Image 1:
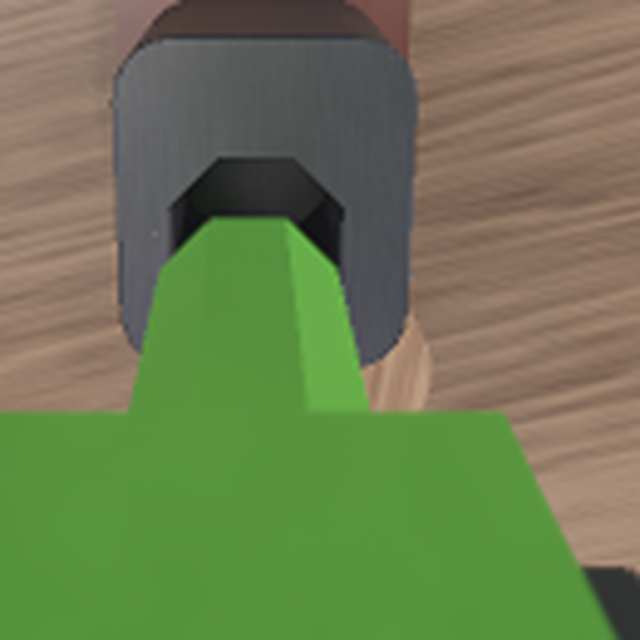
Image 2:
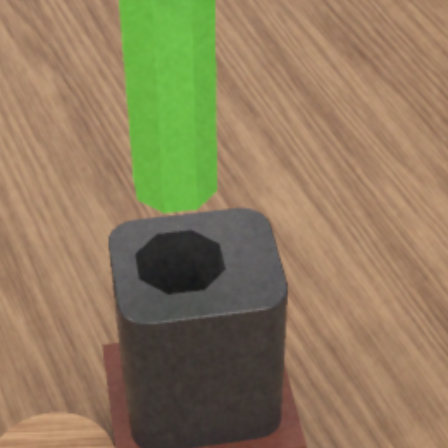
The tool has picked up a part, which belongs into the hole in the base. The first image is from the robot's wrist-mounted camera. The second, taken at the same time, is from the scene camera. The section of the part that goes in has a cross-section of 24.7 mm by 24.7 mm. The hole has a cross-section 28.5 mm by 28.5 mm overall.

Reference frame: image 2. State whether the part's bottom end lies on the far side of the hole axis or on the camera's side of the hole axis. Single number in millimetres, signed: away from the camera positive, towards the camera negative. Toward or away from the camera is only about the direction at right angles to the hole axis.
1

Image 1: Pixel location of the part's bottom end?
(248, 304)

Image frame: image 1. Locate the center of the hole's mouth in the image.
(256, 243)

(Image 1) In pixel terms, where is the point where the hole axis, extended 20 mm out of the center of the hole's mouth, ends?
(256, 277)

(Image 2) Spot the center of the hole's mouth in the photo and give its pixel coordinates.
(180, 261)

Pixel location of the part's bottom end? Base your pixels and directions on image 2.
(175, 184)

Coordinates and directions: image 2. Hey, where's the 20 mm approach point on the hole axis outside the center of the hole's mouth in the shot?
(177, 216)

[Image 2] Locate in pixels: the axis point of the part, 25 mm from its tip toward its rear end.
(172, 120)

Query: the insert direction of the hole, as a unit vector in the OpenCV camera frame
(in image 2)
[-0.03, 0.67, 0.75]

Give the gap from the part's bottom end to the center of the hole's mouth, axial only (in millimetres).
33

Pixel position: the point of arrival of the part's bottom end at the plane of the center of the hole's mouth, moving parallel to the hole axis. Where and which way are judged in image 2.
(178, 259)

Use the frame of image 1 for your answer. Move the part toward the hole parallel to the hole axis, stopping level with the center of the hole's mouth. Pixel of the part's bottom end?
(249, 245)
